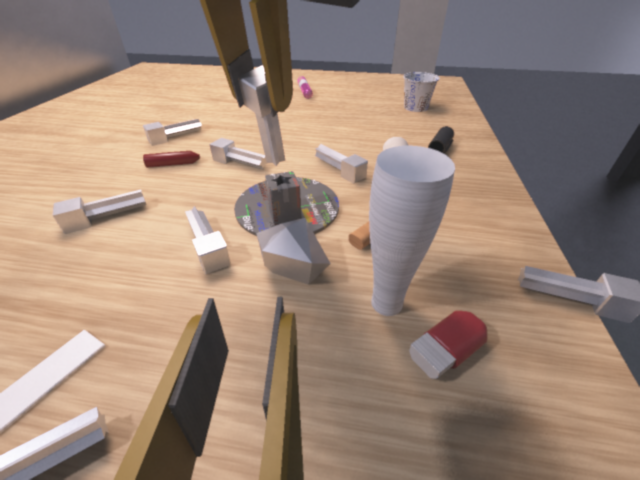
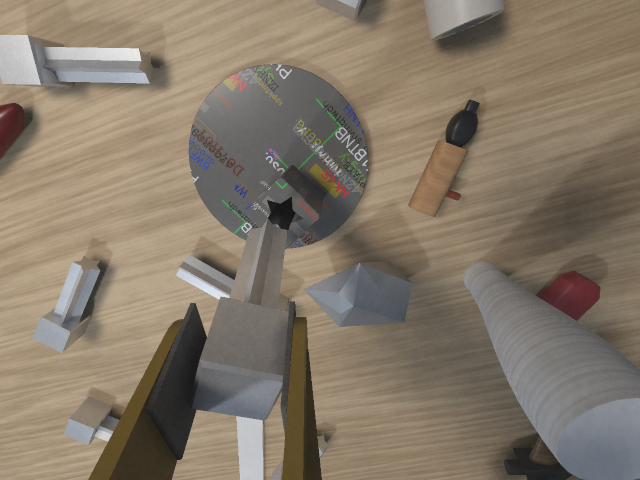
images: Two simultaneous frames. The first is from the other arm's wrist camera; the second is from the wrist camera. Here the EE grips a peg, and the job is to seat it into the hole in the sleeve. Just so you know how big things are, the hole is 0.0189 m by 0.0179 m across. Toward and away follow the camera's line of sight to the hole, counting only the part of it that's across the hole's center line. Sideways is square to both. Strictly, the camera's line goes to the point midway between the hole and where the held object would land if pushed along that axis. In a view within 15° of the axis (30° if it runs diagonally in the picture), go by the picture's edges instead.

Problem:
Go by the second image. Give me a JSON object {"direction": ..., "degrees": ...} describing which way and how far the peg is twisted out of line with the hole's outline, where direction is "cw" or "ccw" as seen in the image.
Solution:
{"direction": "ccw", "degrees": 25}

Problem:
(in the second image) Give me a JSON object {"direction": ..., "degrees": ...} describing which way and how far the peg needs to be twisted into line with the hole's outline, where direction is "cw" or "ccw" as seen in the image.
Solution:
{"direction": "cw", "degrees": 25}

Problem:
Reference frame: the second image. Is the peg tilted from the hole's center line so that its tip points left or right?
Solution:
left

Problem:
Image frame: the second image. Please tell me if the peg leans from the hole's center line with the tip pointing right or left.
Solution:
left

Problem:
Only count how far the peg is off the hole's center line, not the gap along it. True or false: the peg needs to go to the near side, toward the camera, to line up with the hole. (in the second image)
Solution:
True

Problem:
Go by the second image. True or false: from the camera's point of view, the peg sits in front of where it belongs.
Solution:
False

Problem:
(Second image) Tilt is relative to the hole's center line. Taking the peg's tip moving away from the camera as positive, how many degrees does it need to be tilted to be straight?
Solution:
9°

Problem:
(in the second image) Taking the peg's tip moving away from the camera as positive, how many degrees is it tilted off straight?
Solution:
-9°
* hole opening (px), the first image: (282, 180)
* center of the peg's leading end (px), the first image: (276, 159)
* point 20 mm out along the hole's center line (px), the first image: (280, 158)
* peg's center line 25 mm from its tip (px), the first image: (270, 133)
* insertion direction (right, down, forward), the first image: [0.00, 0.76, 0.64]
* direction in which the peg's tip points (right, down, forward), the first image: [0.04, 0.59, 0.81]
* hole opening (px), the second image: (282, 214)
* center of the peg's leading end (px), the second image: (268, 234)
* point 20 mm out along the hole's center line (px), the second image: (274, 229)
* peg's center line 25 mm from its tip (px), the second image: (260, 275)
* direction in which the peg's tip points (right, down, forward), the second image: [-0.01, -0.58, 0.82]
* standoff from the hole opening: 19 mm
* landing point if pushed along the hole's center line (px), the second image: (277, 219)
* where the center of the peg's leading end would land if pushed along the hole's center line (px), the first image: (278, 180)
